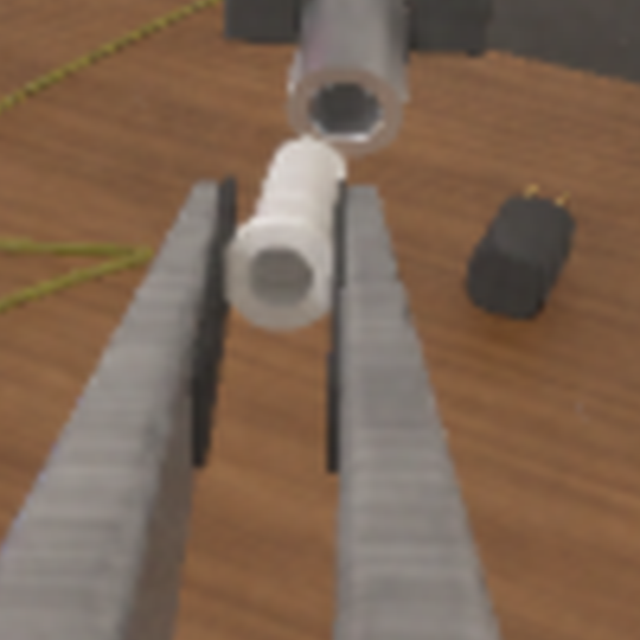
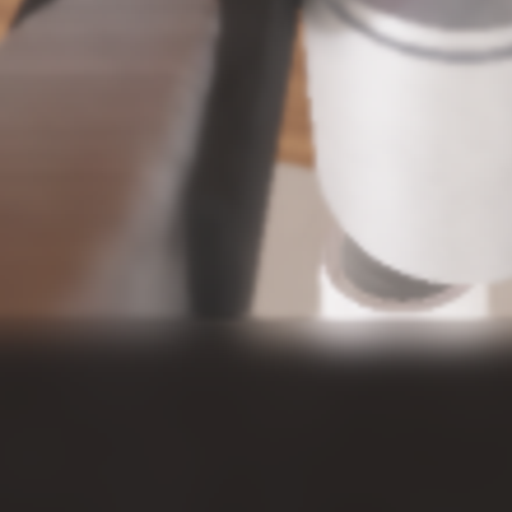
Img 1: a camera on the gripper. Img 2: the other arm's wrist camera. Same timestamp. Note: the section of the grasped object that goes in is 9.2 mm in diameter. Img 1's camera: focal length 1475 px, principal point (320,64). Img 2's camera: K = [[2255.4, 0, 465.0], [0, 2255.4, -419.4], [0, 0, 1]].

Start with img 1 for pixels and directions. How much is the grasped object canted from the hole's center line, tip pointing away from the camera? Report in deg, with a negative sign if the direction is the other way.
20
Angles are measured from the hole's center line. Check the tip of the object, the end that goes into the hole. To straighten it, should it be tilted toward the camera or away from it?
Toward the camera
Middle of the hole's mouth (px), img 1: (344,112)
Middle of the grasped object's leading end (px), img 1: (308,173)
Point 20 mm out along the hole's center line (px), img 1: (329,219)
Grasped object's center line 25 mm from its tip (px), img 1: (284,259)
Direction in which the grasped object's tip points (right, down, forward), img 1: [0.10, -0.30, 0.95]
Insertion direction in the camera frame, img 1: [0.10, -0.61, 0.79]
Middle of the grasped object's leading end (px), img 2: (404,253)
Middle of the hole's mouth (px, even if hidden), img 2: (465,144)
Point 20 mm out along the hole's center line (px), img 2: (465,320)
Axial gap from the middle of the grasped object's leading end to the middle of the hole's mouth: 12.1 mm
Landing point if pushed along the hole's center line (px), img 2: (399,143)
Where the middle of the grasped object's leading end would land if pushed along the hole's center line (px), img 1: (318,111)
